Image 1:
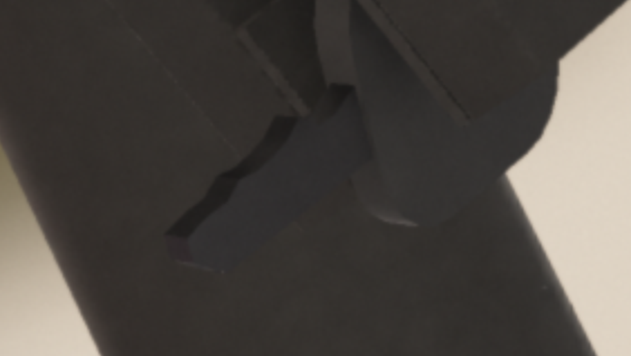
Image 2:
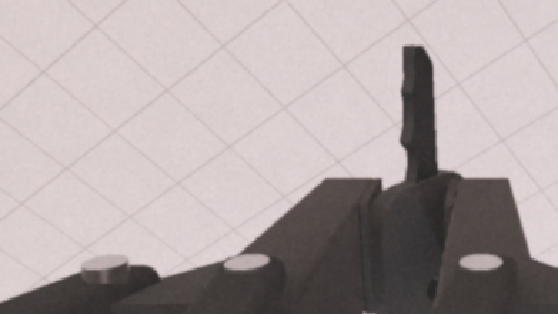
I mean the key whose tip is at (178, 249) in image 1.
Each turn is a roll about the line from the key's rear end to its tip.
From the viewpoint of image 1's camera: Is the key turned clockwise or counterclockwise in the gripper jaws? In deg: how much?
Clockwise, 32 degrees
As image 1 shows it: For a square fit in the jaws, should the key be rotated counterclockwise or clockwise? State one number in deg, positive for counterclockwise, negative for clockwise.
32
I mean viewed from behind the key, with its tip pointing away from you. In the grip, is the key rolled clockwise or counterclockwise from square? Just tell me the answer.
Counterclockwise
